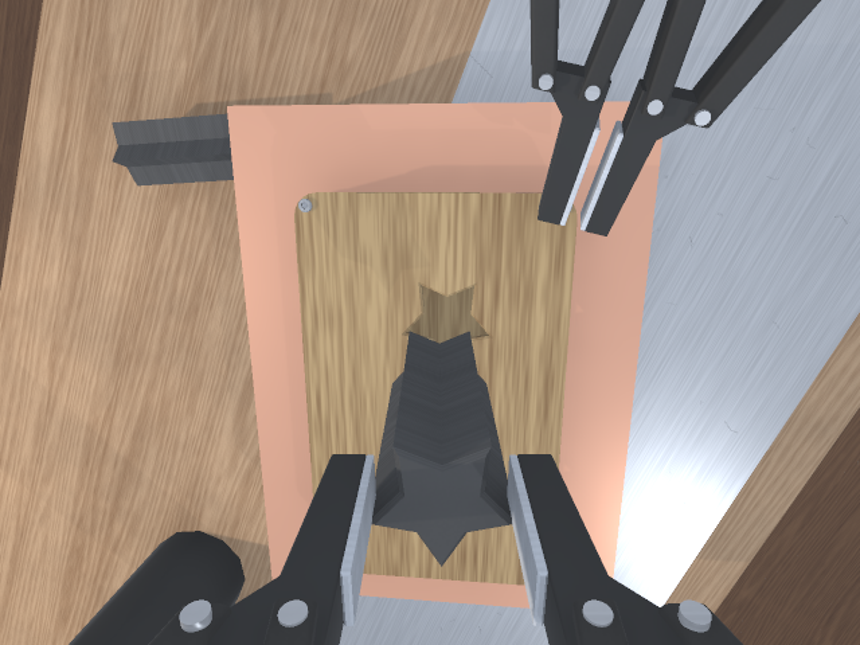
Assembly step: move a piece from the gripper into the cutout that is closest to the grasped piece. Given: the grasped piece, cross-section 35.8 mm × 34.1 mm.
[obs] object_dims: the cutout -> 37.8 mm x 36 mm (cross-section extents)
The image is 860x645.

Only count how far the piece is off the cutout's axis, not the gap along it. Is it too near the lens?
No
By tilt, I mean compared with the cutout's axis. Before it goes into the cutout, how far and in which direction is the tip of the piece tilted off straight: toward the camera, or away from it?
2.4° toward the camera
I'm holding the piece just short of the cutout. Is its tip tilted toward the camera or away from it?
Toward the camera.
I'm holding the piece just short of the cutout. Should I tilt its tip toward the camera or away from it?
Away from the camera.
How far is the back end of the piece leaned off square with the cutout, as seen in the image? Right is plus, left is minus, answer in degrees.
6.2°
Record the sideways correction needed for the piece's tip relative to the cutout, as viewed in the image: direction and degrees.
Right, 6.2°
